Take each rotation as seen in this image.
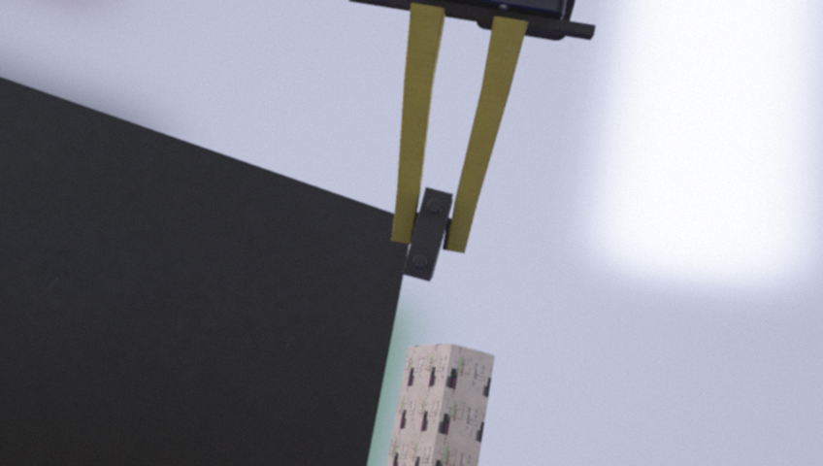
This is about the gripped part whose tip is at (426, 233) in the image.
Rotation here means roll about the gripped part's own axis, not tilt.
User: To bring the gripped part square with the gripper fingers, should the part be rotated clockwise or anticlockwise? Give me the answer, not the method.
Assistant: Anticlockwise
